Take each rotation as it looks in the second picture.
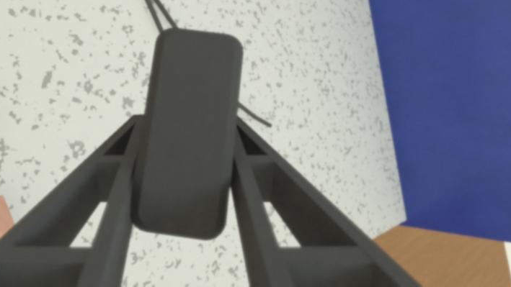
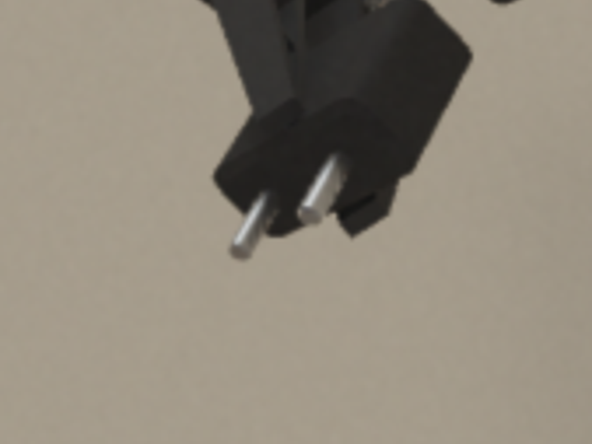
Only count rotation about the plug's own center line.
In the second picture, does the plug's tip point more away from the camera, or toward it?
toward
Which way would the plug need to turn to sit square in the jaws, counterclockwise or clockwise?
clockwise
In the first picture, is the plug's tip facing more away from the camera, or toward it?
away
